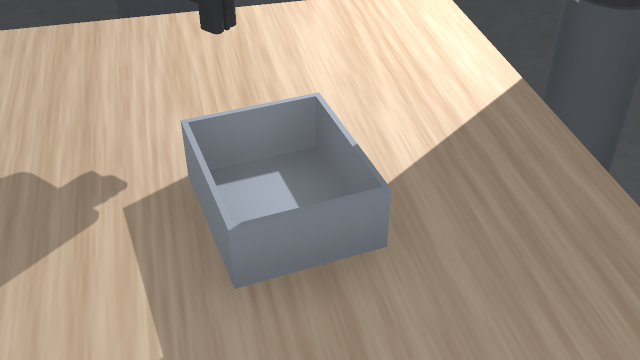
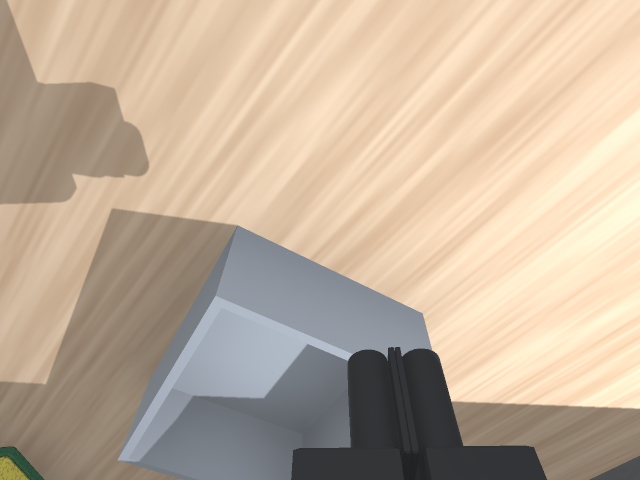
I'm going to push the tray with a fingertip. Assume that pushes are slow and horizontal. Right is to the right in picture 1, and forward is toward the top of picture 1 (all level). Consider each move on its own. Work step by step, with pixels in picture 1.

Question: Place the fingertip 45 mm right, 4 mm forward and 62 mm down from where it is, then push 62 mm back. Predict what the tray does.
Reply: Center of mass: (280, 188)
Path: (287, 101) to (283, 150)
Looking along the push, its line passes 1 mm left of the center of mass.
That leaves almost no lever to turn it.
Answer: It slides along with almost no turn.

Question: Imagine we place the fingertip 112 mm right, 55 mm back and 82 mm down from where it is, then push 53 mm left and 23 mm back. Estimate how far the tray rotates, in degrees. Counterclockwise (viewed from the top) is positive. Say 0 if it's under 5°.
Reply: Center of mass: (280, 188)
Path: (383, 172) to (306, 193)
Looking along the push, its line passes 1 mm right of the center of mass.
That leaves almost no lever to turn it.
Answer: 0
